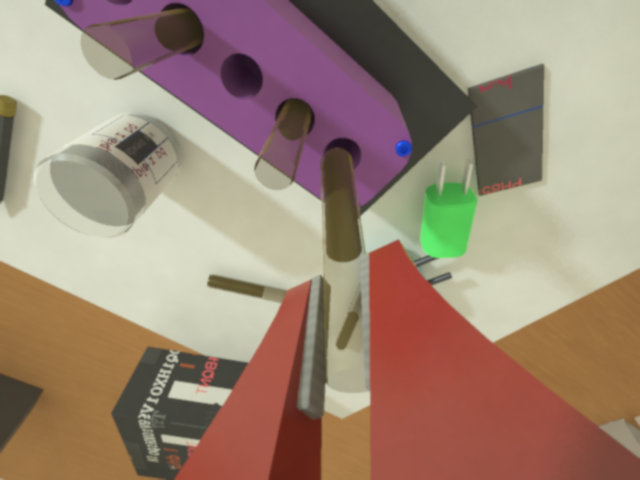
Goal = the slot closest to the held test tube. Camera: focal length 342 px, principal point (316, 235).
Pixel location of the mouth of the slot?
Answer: (342, 155)
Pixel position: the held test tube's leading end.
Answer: (336, 160)
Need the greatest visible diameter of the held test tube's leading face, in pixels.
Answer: 28 px
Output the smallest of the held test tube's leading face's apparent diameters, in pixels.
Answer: 24 px
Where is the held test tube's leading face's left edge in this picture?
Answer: (322, 160)
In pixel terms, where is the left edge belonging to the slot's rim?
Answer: (323, 155)
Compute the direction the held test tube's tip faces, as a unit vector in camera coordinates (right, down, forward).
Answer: [-0.01, -0.69, 0.72]
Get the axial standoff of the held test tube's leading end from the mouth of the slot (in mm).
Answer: 10.5 mm
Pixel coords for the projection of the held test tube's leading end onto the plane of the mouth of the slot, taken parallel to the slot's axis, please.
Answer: (337, 147)
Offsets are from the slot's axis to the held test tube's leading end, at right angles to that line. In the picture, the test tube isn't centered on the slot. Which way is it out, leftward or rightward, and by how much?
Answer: Leftward, 2.0 mm
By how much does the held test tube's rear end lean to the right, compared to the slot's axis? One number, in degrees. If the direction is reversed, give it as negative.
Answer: 5
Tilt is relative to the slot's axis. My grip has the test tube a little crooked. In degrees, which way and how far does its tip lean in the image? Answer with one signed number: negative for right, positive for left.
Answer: 5°
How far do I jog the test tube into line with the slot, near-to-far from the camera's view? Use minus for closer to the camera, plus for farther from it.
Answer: +2.9 mm
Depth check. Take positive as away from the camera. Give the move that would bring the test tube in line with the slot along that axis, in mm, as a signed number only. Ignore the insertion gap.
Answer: +2.9
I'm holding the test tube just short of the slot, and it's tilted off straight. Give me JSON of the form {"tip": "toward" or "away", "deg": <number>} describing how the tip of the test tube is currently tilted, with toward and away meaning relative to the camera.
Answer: {"tip": "toward", "deg": 7}
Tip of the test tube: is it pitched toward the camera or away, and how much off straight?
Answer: Toward, 7°
